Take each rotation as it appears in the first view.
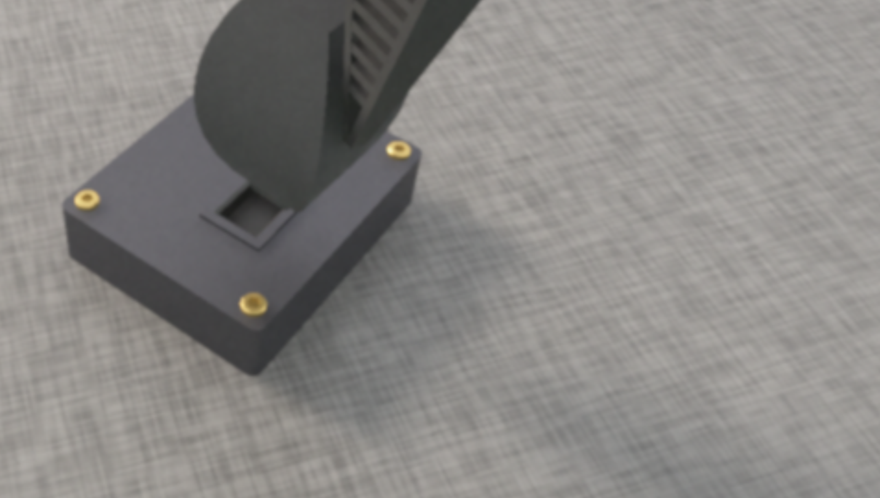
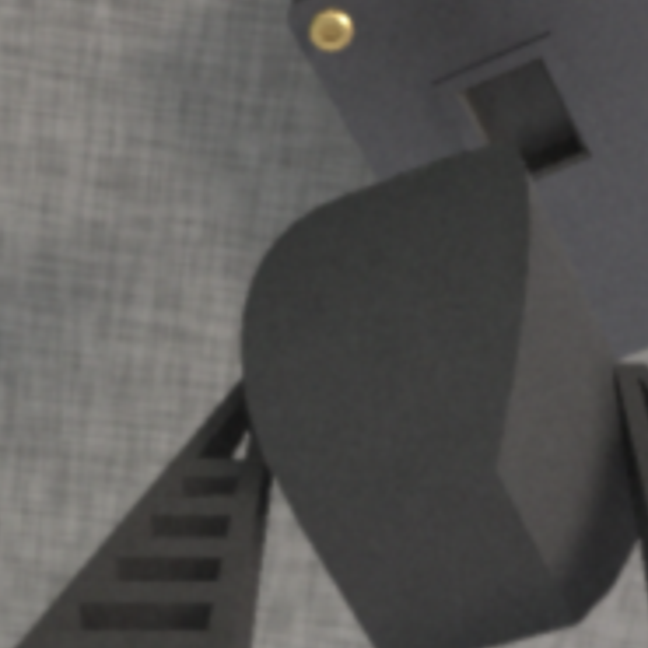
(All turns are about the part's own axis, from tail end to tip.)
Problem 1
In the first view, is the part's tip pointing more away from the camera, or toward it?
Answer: away

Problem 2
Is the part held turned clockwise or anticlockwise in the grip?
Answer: anticlockwise
